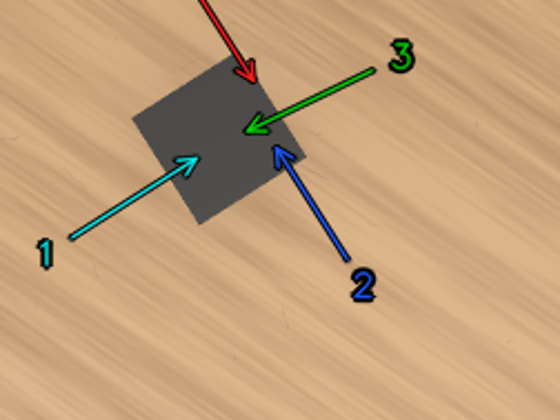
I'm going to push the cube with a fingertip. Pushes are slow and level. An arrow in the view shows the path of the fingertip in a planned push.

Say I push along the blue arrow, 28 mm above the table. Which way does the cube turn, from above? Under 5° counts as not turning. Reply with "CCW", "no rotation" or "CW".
CCW

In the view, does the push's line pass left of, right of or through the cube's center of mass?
Right of it

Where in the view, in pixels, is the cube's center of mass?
(221, 141)

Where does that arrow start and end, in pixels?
From (347, 259) to (276, 148)
